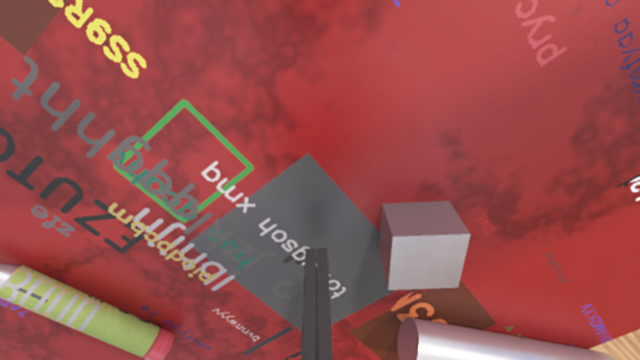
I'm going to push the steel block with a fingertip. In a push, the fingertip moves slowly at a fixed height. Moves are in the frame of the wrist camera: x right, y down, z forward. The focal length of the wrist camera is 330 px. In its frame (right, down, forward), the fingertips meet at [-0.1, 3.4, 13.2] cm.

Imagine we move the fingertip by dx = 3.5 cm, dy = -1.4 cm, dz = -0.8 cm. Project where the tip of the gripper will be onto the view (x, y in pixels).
[410, 232]

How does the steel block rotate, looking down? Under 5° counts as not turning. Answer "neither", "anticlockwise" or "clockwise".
clockwise

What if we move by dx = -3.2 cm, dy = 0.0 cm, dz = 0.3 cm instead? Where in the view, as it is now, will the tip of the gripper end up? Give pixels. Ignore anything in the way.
[238, 263]
